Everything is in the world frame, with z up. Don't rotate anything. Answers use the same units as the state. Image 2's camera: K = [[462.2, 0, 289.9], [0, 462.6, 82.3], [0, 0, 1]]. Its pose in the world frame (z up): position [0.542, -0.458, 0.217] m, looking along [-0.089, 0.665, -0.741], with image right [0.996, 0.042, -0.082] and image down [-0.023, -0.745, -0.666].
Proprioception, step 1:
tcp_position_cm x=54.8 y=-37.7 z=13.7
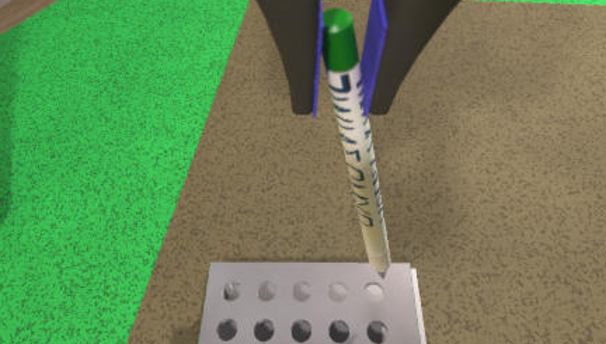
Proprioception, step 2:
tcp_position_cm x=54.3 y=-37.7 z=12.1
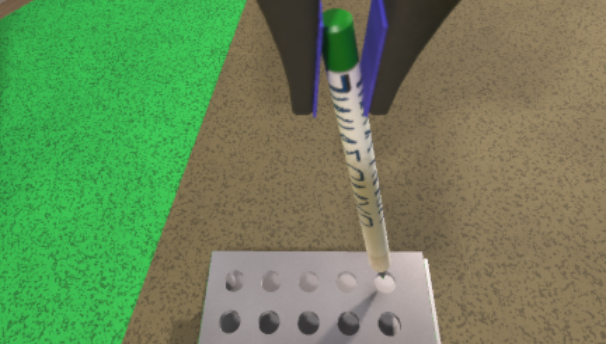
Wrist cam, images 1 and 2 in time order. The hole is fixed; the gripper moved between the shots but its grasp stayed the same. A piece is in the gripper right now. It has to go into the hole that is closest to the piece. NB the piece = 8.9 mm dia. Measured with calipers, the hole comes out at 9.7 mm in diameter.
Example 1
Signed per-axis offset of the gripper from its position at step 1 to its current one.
x=-0.5 y=0.0 z=-1.6
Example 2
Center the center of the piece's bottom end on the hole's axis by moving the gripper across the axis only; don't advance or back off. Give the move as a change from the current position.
x=0.1 y=0.0 z=0.0
